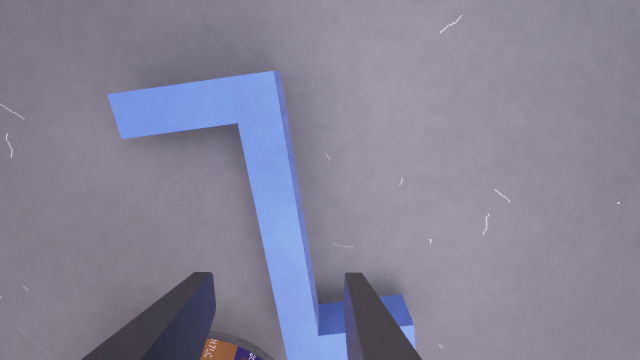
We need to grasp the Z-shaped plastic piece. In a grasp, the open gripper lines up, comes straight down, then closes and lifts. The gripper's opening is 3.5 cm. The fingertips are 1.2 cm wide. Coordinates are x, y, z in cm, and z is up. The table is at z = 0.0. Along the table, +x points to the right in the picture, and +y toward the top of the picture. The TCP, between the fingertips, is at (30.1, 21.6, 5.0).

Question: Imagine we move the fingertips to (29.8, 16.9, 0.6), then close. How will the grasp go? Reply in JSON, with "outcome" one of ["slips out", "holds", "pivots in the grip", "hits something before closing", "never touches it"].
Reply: {"outcome": "hits something before closing"}
